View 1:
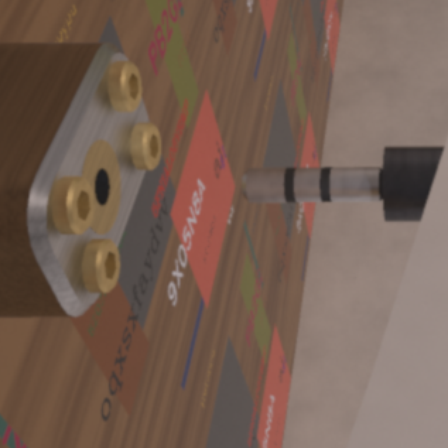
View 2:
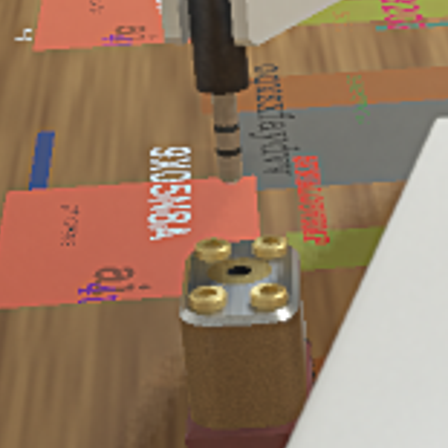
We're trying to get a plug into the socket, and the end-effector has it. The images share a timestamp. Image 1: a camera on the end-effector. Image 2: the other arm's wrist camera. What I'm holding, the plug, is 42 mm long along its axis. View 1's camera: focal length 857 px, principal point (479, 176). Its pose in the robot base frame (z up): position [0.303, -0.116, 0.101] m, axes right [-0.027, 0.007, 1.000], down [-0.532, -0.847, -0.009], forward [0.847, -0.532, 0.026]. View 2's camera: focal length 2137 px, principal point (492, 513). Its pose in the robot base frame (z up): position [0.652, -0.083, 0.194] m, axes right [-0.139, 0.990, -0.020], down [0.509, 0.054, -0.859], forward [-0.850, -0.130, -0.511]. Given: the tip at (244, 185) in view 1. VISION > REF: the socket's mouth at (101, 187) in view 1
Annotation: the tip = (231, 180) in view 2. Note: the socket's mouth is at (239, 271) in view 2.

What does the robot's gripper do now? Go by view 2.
It's lined up and straight, so slide it straight in.
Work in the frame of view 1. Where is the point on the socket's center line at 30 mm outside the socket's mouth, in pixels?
(404, 184)
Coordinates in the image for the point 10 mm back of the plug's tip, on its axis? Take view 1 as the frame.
(345, 184)
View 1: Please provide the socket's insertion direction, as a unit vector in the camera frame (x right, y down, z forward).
[-1.00, 0.01, -0.03]
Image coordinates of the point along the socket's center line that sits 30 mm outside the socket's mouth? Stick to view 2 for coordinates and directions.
(221, 72)
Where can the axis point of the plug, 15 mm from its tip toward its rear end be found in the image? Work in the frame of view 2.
(222, 78)
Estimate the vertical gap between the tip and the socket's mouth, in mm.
14.1
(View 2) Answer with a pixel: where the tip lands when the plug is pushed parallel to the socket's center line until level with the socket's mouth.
(239, 271)
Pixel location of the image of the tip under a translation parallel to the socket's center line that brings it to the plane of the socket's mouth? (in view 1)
(102, 186)
